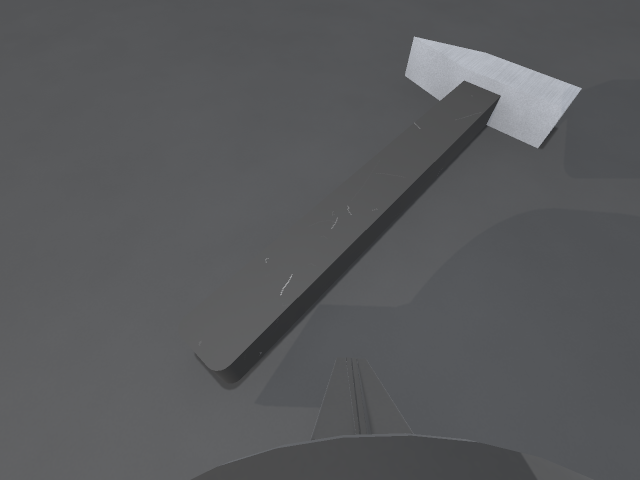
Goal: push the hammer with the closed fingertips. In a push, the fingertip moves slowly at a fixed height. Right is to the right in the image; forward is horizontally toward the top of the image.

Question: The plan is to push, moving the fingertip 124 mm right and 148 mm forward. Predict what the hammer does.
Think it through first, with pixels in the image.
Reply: The push goes from (349, 379) to (556, 96).
In the image, it goes mostly up.
The center of mass is at (481, 101). Projected to the push's height, it's at (483, 97).
The push's line passes right of the center of mass.
Pushing up, right of the center of mass, turns it counterclockwise.
Answer: It slides, and turns counterclockwise by about 35° (seen from above).
